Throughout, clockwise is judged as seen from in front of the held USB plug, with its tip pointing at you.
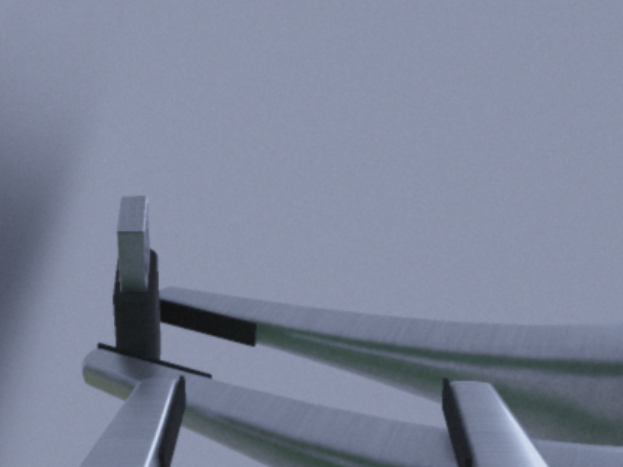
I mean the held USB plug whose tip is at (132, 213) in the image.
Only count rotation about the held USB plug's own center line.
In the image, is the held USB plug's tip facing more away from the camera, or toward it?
toward
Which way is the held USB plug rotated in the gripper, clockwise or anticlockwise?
anticlockwise
